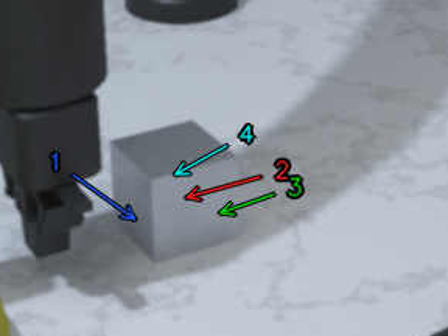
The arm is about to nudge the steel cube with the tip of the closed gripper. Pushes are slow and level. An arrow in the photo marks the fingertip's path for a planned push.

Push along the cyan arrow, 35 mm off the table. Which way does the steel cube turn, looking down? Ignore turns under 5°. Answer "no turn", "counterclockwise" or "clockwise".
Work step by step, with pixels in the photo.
The push goes from (227, 145) to (175, 174).
In the photo, it goes mostly left.
The center of mass is at (174, 190). Projected to the push's height, it's at (173, 173).
The push's line passes through the center of mass.
Pushing left, through the center of mass, slides it with almost no turn.
Answer: no turn
